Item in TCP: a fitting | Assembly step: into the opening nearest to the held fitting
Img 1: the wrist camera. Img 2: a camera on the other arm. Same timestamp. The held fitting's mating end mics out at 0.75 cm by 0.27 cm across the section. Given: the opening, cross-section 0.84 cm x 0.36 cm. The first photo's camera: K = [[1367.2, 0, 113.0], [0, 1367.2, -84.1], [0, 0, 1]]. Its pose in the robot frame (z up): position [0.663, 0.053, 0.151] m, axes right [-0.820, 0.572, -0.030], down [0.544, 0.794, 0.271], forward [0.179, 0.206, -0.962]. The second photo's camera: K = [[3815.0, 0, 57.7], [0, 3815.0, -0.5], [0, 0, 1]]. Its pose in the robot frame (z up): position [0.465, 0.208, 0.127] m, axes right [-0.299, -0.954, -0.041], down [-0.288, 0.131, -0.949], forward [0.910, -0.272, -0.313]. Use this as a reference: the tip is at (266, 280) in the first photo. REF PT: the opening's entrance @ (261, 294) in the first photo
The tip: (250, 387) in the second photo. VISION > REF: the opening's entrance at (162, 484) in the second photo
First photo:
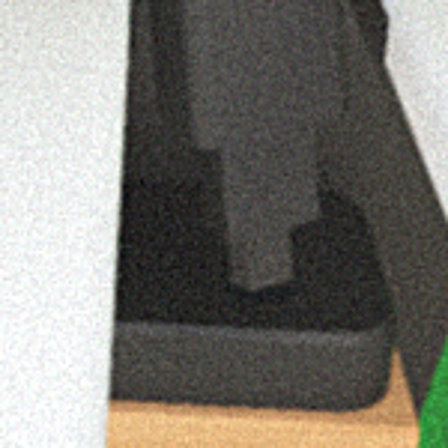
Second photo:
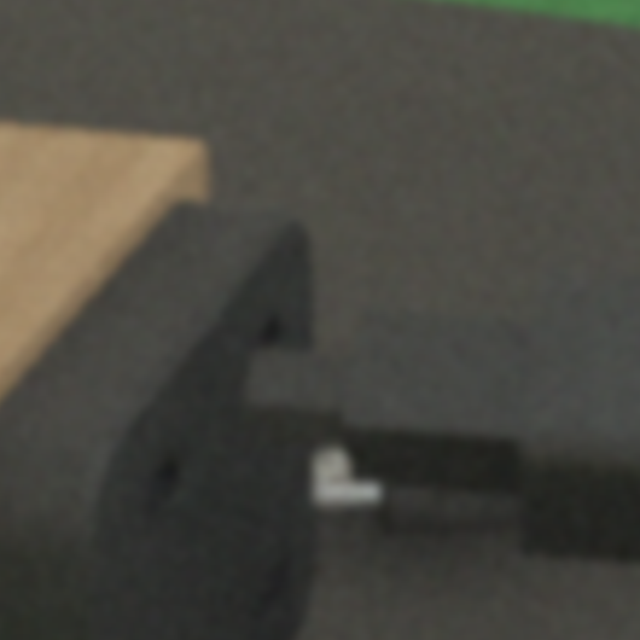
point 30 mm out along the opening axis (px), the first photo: (280, 57)
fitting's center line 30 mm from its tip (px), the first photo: (246, 24)
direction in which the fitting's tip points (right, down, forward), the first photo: [0.10, 0.97, 0.24]
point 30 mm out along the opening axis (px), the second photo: (573, 532)
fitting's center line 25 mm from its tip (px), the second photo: (606, 414)
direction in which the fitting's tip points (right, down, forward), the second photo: [-0.98, -0.06, 0.20]
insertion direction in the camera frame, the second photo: [-0.94, -0.07, 0.33]
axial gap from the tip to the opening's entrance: 7 mm
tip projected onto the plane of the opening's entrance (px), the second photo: (161, 377)
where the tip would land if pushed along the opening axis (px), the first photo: (262, 332)
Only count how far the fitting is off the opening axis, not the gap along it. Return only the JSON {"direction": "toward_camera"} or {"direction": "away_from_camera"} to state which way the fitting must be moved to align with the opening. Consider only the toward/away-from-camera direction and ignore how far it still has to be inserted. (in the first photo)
{"direction": "away_from_camera"}
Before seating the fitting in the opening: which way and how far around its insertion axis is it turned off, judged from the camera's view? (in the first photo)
counterclockwise 24°
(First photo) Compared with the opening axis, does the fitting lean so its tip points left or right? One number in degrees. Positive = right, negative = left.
8
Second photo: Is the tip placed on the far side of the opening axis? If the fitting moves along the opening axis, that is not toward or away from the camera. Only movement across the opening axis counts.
no
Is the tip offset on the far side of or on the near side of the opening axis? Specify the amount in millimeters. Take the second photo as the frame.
near side, 3 mm
